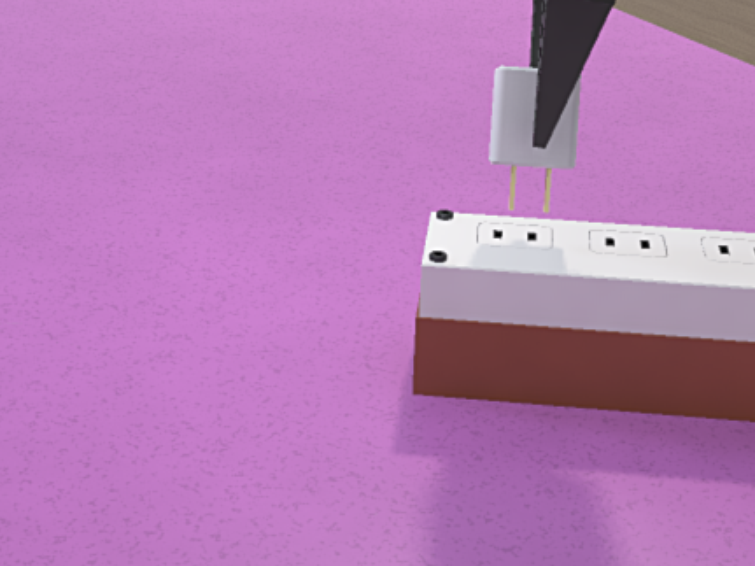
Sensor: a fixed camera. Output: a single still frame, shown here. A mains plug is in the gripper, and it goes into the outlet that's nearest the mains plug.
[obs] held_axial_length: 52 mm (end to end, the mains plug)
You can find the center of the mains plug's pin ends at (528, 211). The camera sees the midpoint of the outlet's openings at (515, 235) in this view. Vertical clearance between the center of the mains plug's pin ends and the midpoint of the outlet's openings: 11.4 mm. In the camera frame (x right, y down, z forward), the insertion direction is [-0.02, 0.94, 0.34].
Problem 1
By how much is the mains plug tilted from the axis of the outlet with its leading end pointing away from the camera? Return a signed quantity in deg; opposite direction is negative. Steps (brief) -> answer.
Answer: If it were straight, the mains plug would be seen about 68° from end-on
It's seen about 87° from end-on
Its back end leans 87 - 68 = 19° away from the camera, so its leading end points toward the camera
=> -19

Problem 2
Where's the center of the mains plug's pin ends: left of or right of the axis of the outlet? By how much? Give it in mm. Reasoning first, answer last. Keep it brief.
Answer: Leading end at (528, 211), outlet at (515, 235)
Gap along the axis ≈ 11.4 mm
Pushed straight in, it lands at (526, 240)
Its miss has a component of 11.8 px right
Scale that way ≈ 2.73 px/mm
Offset = 11.8 / 2.73 = 4.3 mm
=> 4.3 mm right

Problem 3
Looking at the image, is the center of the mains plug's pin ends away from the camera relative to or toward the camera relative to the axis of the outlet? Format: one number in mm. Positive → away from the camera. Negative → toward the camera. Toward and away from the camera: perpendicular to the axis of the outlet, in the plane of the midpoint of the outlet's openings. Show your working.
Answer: Leading end at (528, 211), outlet at (515, 235)
Gap along the axis ≈ 11.4 mm
Pushed straight in, it lands at (526, 240)
Its miss has a component of 3.7 px toward the camera
Scale that way ≈ 1.05 px/mm
Offset = 3.7 / 1.05 = 3.5 mm
=> -3.5
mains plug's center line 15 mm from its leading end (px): (531, 170)
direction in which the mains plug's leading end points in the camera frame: [-0.06, 1.00, 0.01]
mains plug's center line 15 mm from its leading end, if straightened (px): (531, 172)
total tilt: 19 degrees
